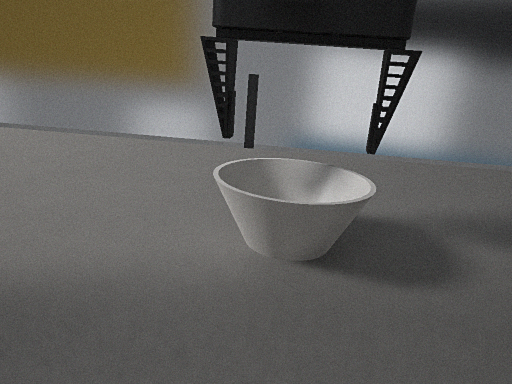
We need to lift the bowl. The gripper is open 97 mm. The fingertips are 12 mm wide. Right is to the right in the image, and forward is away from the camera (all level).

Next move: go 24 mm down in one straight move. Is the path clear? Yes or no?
No
